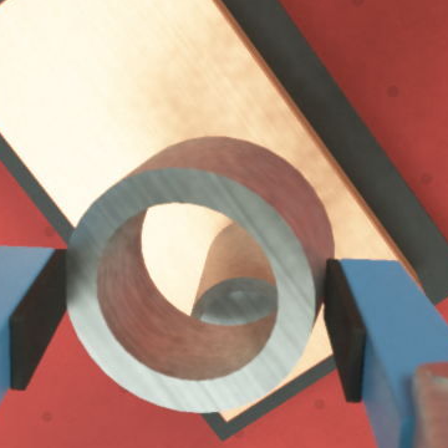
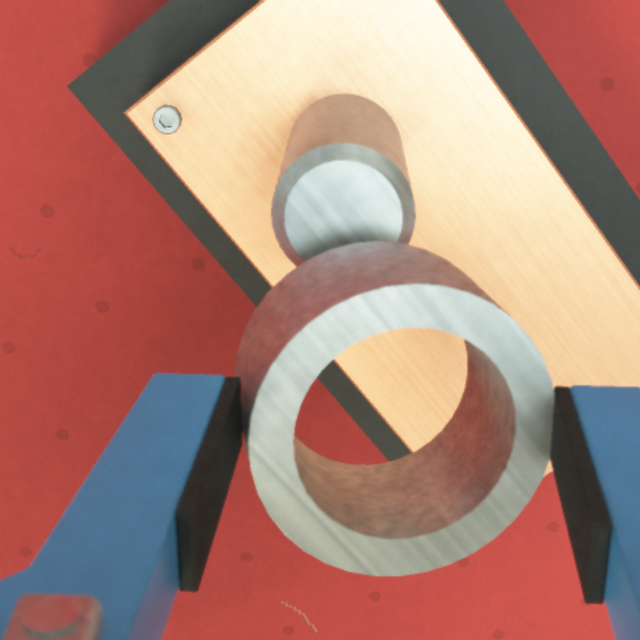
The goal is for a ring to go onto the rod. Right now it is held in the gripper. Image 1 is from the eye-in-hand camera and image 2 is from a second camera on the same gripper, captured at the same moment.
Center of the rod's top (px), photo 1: [244, 334]
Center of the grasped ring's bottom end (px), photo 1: [220, 248]
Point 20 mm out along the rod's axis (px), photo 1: [239, 380]
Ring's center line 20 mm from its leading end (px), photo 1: [187, 291]
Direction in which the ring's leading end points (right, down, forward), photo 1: [0.24, -0.30, 0.92]
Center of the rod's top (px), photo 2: [343, 218]
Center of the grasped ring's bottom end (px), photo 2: [372, 374]
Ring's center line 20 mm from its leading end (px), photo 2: [404, 432]
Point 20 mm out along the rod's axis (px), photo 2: [342, 263]
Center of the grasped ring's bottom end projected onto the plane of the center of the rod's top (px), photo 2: [370, 344]
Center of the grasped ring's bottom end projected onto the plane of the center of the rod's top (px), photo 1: [224, 231]
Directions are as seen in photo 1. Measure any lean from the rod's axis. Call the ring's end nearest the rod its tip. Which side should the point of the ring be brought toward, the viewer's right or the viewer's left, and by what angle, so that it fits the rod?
The viewer's left, 10°
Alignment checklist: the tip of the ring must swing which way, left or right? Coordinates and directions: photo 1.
left
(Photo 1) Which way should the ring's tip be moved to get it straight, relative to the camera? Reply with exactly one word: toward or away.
away
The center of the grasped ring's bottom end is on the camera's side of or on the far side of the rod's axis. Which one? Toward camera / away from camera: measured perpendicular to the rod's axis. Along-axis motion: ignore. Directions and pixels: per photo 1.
Camera's side
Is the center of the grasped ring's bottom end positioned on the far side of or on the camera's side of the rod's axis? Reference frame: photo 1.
Camera's side
